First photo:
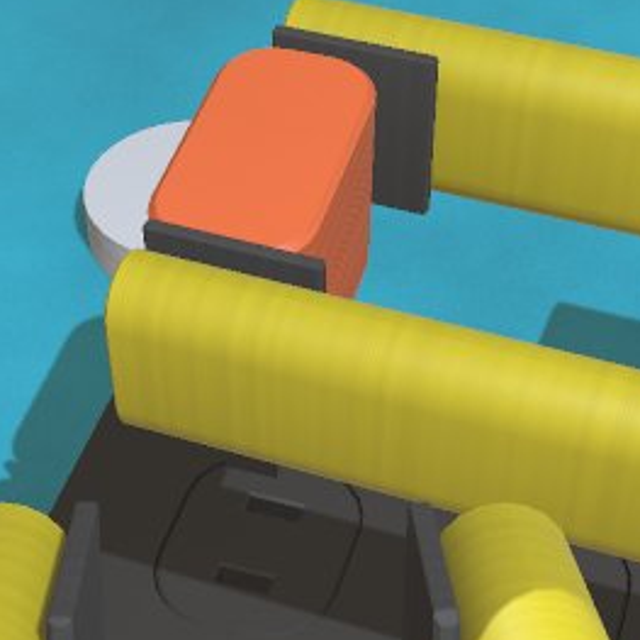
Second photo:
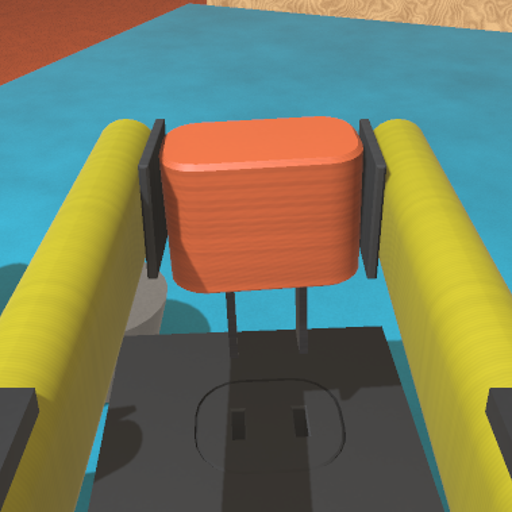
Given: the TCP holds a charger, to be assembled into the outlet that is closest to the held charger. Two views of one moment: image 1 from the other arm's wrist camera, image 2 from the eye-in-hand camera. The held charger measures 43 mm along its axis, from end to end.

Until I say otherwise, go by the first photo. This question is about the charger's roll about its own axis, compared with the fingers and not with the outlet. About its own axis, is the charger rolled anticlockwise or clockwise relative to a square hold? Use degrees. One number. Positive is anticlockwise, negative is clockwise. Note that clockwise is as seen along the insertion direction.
4

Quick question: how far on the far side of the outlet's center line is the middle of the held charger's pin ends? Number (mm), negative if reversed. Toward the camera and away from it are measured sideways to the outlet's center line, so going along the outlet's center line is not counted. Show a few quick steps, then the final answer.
The first photo: tip at (270, 431), outlet at (259, 542)
The second photo: tip at (267, 345), outlet at (269, 422)
Let g be the gap along the axis, d the offset away from the first photo's camera, and s the offset to the right in the first photo
s ≈ 2.0 mm
In the first photo it looks 13.2 mm out along the axis: 0.65 g + 0.76 d - 0.01 s = 13.2
In the second photo it looks -0.4 mm across the axis (right is positive): 0.91 d + 0.41 s = -0.4
Solving: g = 21.9 mm, d = -1.3 mm
Final answer: -1.3

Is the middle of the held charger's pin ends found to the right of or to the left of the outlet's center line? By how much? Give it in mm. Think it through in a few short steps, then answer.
Tip at (270, 431), outlet at (259, 542)
Gap along the axis ≈ 21.9 mm
Pushed straight in, it lands at (274, 549)
Its miss has a component of 14.9 px to the right
Scale that way ≈ 7.64 px/mm
Offset = 14.9 / 7.64 = 2.0 mm
Final answer: right, 2.0 mm

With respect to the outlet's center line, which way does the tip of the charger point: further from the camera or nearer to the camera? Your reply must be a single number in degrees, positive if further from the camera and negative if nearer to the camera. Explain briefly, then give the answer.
If it were straight, the charger would be seen about 44° from end-on
It's seen about 42° from end-on
Its top leans 44 - 42 = 2° nearer to the camera, so its tip points further from the camera
Final answer: 2

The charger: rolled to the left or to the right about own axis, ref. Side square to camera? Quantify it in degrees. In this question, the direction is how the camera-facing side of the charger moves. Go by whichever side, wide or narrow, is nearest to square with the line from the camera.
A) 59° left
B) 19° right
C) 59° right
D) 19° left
D
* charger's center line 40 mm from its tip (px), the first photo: (265, 164)
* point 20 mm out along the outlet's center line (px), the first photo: (254, 435)
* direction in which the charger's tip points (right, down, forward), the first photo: [0.02, 0.59, 0.81]
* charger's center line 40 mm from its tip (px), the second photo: (260, 153)
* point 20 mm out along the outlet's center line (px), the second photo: (269, 345)
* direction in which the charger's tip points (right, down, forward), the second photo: [0.03, 0.89, 0.45]
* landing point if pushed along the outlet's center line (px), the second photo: (267, 431)

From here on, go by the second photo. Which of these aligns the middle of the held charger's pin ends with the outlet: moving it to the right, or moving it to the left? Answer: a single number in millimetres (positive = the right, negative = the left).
0.4
